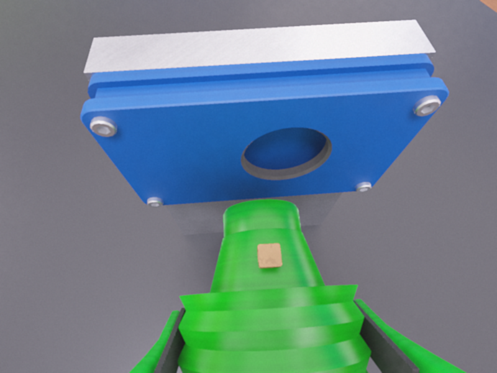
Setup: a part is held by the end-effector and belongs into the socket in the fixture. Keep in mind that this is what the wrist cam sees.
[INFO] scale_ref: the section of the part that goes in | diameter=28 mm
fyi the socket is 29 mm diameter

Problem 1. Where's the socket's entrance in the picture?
(285, 157)
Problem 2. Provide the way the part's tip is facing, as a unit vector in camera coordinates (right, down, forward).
[-0.06, -0.92, 0.38]
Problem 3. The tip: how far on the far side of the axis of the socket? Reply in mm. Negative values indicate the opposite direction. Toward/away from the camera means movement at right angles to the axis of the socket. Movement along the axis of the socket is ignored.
15.9
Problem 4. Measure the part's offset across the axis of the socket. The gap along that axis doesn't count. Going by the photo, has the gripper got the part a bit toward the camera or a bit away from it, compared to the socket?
A bit away from the camera, 15.9 mm.
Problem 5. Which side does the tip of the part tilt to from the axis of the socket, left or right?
Right
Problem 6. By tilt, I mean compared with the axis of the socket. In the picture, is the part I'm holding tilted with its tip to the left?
No
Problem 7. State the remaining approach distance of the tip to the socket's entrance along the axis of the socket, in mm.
11.7 mm
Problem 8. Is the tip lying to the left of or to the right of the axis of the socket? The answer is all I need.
Left
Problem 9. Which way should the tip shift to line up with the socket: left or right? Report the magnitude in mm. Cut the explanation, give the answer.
11.8 mm right
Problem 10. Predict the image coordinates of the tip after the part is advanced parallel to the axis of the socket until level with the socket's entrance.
(257, 183)
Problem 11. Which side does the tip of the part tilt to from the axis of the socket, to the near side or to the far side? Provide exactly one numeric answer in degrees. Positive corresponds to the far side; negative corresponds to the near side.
-6.5
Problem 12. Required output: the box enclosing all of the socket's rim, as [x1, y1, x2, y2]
[244, 129, 328, 178]
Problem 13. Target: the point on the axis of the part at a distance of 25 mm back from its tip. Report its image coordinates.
(266, 281)
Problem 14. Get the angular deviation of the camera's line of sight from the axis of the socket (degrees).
56.9
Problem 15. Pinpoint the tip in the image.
(260, 211)
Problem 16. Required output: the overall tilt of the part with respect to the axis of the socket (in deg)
6.8
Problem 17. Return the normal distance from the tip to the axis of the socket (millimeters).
19.8
